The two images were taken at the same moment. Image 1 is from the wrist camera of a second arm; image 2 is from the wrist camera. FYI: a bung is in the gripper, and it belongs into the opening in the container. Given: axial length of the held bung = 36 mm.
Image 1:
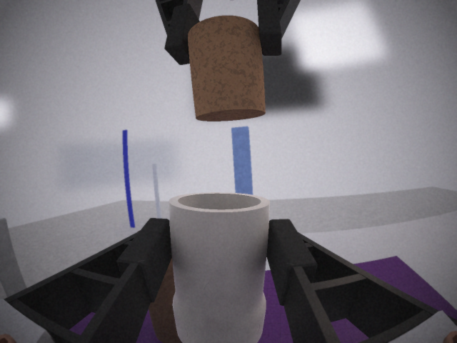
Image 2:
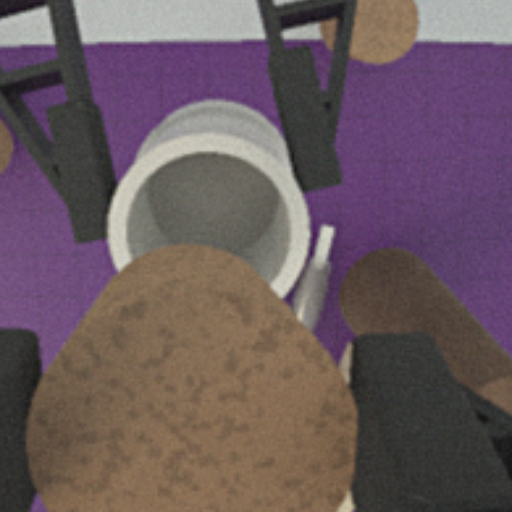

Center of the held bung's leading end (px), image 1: (230, 116)
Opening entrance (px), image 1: (219, 199)
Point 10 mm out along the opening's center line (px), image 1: (219, 171)
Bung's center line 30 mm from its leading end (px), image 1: (224, 47)
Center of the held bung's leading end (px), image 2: (187, 340)
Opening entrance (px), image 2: (208, 233)
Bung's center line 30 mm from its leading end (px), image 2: (192, 428)
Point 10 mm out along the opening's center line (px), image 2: (206, 248)
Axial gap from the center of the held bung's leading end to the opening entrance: 30.9 mm
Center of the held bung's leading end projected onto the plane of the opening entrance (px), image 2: (197, 274)
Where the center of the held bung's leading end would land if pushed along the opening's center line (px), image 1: (229, 196)
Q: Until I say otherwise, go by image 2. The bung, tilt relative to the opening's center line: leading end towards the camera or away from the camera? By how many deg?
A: Away, 5.7°
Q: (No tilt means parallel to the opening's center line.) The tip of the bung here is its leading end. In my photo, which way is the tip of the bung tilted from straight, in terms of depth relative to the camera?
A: Away from the camera
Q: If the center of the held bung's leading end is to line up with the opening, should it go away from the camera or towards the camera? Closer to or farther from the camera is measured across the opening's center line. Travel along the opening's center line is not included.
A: Towards
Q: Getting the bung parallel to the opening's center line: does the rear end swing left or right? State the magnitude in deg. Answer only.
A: Left, 3.4°
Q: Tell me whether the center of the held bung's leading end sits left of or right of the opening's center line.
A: Left
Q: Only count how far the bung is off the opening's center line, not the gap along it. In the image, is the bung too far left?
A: Yes
